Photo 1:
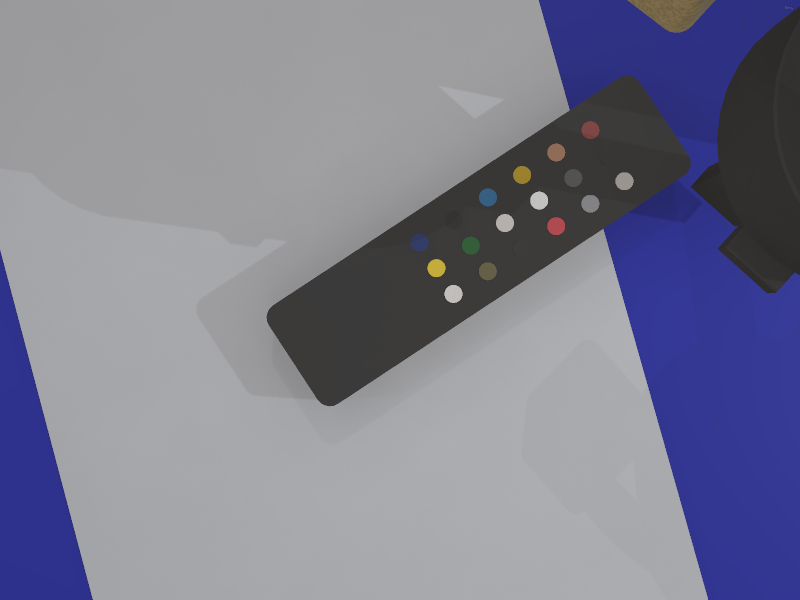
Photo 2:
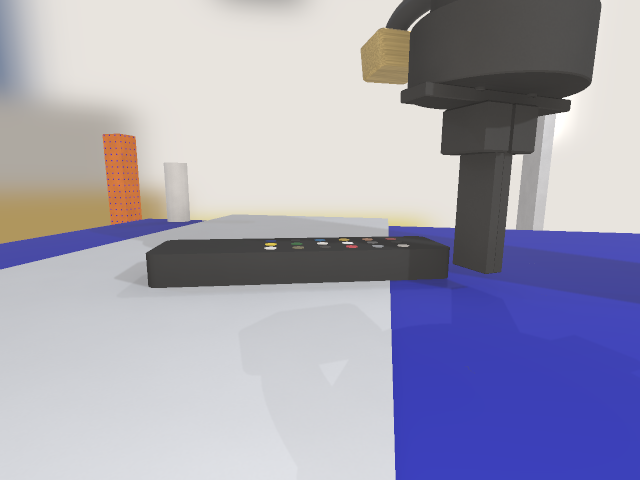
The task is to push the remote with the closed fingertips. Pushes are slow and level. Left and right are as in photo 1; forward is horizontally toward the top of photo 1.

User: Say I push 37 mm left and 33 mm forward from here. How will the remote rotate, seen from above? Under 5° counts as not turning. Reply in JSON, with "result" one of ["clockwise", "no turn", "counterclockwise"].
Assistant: {"result": "counterclockwise"}
